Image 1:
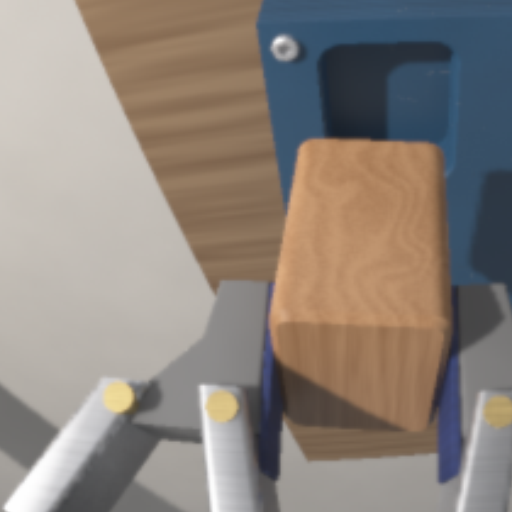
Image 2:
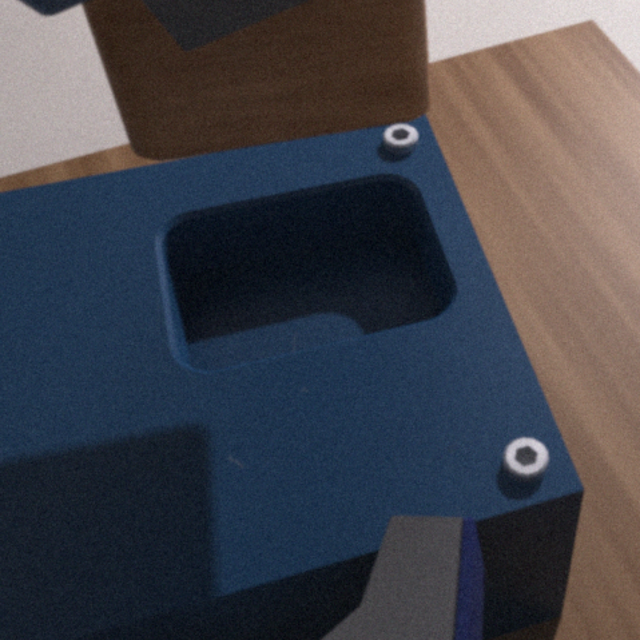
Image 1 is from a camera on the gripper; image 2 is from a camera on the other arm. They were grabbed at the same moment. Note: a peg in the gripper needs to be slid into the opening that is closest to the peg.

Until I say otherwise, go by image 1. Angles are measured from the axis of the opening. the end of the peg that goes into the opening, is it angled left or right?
right

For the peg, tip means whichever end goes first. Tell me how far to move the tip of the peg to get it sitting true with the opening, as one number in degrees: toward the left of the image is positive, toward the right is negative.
2°

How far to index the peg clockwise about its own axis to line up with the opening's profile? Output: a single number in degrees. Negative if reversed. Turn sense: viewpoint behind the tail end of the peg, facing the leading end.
-3

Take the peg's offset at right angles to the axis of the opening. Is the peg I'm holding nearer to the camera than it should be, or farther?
It's nearer than it should be.

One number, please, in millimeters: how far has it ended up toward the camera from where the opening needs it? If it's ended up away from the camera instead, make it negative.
+1.0 mm

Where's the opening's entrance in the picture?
(390, 117)

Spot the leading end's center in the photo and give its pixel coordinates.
(370, 206)

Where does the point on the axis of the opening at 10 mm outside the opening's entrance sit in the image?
(391, 147)

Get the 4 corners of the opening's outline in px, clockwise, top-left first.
(318, 47), (457, 43), (451, 178), (331, 181)

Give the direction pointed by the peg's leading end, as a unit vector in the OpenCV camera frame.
[0.07, -0.62, 0.78]

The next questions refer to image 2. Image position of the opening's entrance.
(304, 264)

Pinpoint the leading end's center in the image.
(277, 82)

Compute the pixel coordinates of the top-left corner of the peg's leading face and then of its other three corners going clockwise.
(138, 47), (388, 13), (425, 119), (145, 163)

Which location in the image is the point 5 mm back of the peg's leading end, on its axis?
(270, 47)

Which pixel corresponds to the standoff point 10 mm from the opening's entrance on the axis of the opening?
(295, 213)

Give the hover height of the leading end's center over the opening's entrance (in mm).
28.2

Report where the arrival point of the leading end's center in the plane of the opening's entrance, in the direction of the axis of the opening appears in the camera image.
(306, 241)

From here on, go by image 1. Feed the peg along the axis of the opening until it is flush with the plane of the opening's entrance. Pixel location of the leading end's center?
(370, 114)

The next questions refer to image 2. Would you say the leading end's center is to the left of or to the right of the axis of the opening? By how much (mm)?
0.8 mm right

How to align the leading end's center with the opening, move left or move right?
left
